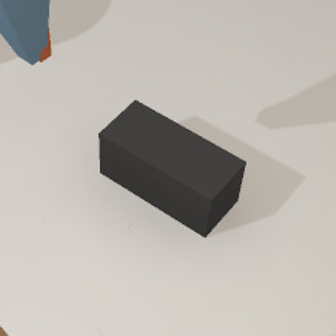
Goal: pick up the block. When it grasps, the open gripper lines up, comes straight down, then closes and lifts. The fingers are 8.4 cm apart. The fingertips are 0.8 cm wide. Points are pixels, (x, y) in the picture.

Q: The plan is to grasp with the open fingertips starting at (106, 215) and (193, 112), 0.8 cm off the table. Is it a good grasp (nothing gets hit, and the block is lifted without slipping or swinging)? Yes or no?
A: Yes
